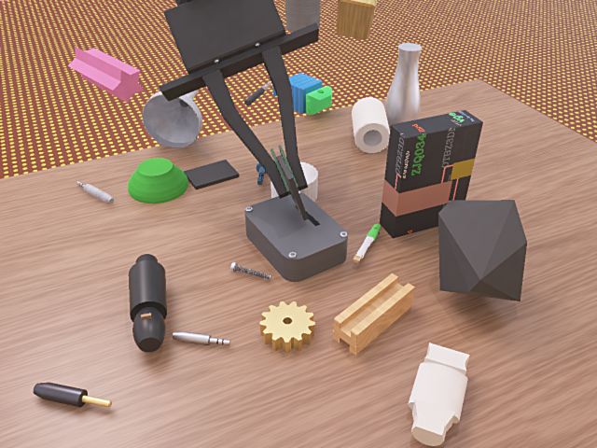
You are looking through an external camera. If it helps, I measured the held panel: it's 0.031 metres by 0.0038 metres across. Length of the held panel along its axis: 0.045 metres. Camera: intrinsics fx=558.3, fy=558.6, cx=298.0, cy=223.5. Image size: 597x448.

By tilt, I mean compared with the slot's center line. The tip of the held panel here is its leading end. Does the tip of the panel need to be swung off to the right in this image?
No.
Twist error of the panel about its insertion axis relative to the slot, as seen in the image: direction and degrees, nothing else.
clockwise 14°
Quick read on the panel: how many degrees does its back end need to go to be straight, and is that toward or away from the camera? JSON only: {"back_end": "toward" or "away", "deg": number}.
{"back_end": "away", "deg": 10}
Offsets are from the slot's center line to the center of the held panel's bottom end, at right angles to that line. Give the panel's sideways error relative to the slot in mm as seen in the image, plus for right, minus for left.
-5.8 mm
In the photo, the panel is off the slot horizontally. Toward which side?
The left side
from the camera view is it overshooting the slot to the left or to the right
to the left
